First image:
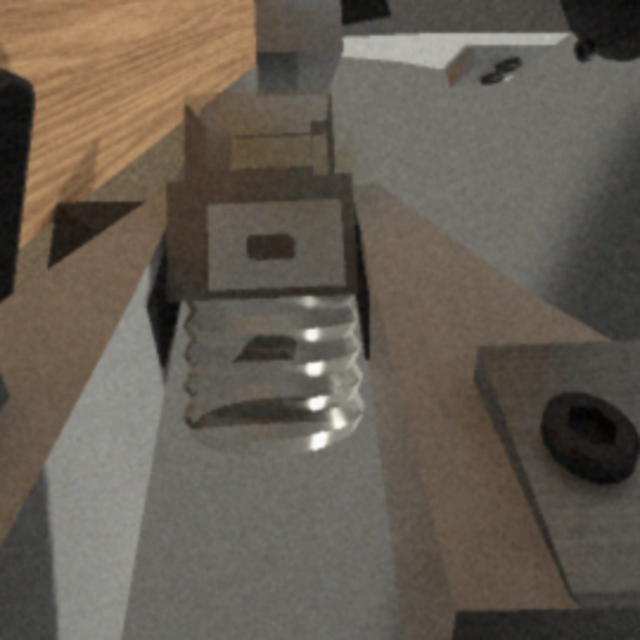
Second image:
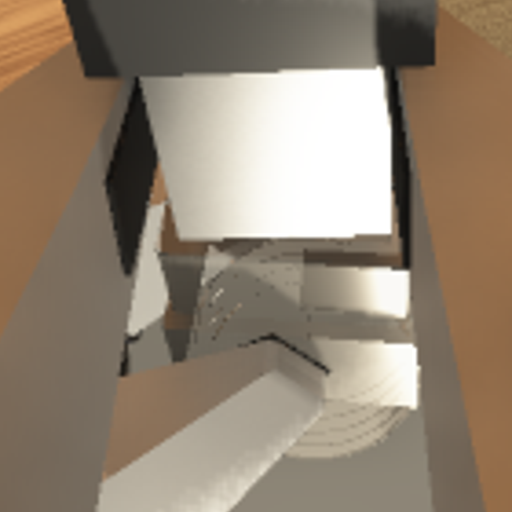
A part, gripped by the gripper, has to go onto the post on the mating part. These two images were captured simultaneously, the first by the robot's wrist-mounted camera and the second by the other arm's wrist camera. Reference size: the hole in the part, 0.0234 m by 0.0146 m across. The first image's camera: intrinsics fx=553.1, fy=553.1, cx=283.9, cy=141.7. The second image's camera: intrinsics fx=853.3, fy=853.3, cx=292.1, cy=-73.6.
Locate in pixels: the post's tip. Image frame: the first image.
(295, 76)

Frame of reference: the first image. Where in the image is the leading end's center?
(265, 117)

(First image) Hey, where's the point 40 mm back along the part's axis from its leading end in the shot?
(273, 379)

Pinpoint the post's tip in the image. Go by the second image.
(284, 184)

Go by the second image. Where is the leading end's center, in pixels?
(293, 182)

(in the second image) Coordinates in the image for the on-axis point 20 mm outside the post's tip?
(296, 285)

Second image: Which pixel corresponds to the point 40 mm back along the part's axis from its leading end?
(310, 351)

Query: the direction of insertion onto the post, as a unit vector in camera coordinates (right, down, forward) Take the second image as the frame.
[-0.07, -0.80, -0.59]

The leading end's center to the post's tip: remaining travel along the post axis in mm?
6.8 mm

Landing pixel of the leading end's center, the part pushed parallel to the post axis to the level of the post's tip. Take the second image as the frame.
(289, 145)

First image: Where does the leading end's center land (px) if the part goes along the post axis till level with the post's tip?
(263, 77)

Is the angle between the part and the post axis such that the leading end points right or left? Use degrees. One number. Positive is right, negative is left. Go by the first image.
+0.3

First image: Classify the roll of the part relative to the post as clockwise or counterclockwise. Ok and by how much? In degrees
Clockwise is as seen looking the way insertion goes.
counterclockwise, 5.1 degrees

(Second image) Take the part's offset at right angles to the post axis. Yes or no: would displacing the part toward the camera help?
Yes

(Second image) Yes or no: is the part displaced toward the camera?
No
